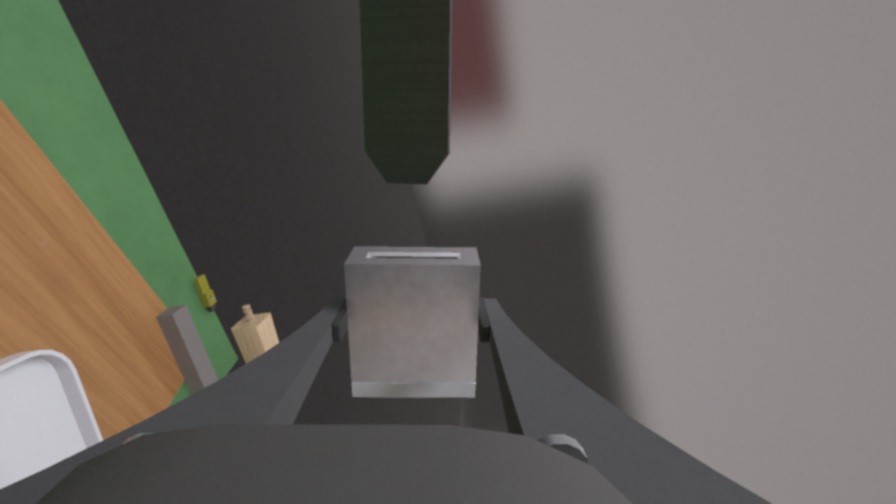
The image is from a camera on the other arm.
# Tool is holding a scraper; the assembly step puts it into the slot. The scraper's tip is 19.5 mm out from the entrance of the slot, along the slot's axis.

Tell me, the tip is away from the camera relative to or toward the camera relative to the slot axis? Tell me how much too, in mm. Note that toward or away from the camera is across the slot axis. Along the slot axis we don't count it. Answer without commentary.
away, 0.9 mm

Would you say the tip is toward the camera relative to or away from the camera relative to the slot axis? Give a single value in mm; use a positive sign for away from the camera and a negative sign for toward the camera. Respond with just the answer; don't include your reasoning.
0.9

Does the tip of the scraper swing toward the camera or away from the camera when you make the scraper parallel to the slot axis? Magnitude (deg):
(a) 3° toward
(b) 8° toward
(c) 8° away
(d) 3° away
d

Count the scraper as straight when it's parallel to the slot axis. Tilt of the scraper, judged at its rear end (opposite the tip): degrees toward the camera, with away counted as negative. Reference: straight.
-3°

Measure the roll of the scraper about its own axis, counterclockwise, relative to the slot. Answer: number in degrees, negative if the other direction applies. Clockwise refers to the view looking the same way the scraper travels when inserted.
-16

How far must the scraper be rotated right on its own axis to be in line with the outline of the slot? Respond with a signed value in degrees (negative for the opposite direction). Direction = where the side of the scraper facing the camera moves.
16

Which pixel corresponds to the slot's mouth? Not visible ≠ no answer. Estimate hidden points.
(414, 255)

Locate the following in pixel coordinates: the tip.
(406, 183)

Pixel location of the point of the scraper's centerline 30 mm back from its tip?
(405, 59)

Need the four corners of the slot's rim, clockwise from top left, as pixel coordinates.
(371, 252), (457, 253), (458, 257), (369, 256)

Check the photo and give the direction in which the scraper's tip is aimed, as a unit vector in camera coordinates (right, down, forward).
[-0.01, 0.96, 0.27]

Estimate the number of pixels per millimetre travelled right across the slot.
3.7

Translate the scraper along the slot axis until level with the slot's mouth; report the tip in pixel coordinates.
(407, 254)

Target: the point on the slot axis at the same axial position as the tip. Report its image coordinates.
(413, 184)
